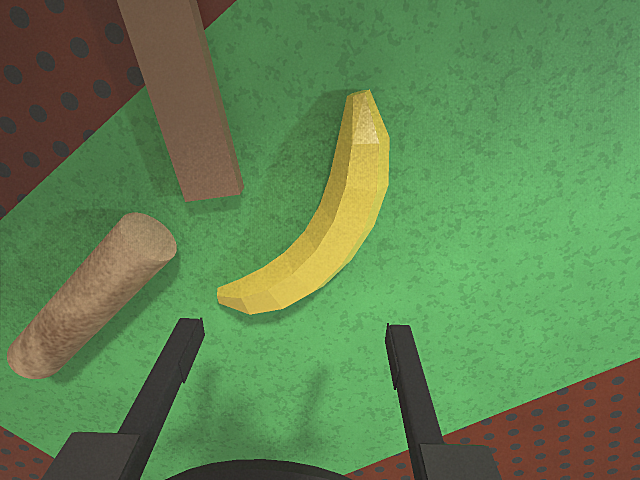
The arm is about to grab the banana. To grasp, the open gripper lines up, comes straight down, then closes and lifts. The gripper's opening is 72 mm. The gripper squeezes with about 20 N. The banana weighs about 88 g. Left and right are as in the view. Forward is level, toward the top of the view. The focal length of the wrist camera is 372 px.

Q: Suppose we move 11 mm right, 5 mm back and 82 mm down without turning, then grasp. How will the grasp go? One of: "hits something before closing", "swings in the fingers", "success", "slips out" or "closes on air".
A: success
